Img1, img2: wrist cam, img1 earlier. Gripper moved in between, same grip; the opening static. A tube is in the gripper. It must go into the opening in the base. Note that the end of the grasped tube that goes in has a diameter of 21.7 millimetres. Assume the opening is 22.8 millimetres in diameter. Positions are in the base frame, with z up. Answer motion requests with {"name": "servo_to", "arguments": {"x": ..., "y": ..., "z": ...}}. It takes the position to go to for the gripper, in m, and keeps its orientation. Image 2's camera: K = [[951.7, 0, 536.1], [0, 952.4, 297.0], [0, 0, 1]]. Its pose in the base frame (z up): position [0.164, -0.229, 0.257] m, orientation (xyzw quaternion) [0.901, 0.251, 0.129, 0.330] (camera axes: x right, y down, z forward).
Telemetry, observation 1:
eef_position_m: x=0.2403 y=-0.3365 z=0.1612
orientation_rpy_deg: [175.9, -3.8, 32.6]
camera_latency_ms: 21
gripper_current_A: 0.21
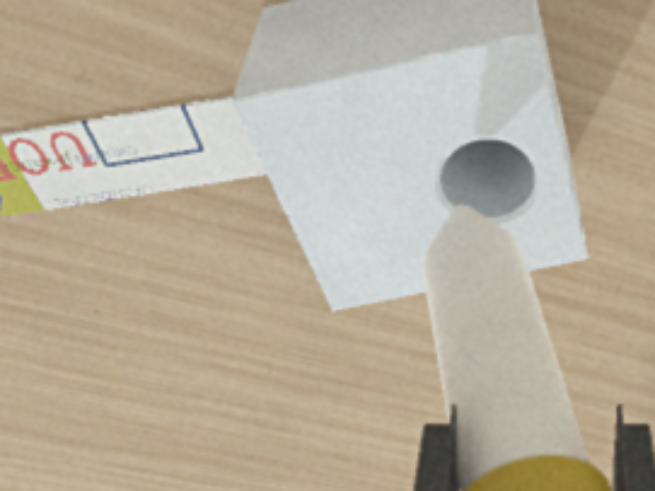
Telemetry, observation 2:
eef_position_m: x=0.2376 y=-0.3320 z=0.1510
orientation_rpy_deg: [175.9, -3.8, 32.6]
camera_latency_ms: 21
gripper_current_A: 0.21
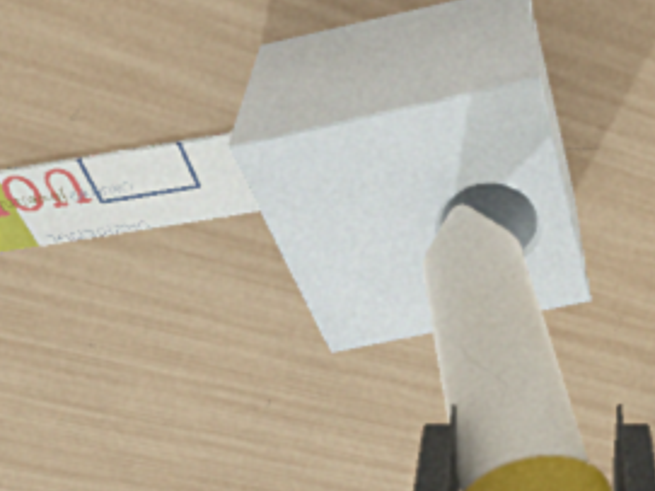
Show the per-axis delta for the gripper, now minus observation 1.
x=-0.0027 y=0.0045 z=-0.0102

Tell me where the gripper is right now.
x=0.2376 y=-0.3320 z=0.1510

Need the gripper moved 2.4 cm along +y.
{"name": "servo_to", "arguments": {"x": 0.2376, "y": -0.3080, "z": 0.1510}}
